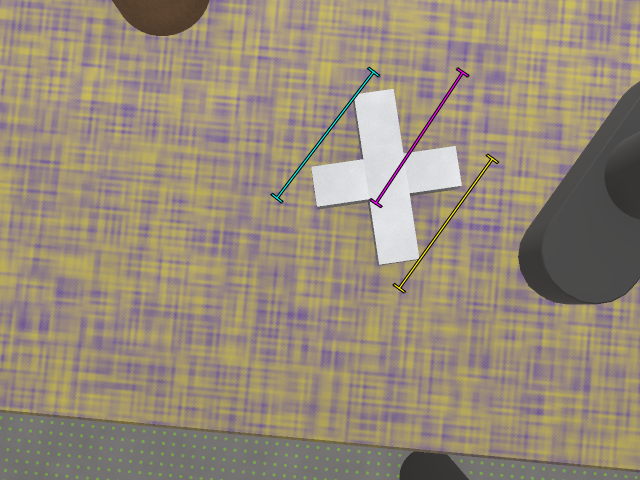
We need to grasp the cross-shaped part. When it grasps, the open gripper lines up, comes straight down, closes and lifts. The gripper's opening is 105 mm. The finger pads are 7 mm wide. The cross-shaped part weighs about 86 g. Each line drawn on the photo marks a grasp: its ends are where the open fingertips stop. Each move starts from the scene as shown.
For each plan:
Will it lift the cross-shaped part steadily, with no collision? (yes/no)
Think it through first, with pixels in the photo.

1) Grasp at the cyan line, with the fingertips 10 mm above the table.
Open fingertips: [276, 198] and [373, 72]
Way in: clear.
The fingers overlap it by 10 mm from their tips.
They only catch its edge, so the first finger pushes it aside.
Answer: no

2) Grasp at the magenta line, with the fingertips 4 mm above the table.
Open fingertips: [375, 203] and [462, 72]
Way in: a finger hits the cross-shaped part at [379, 205].
Answer: no
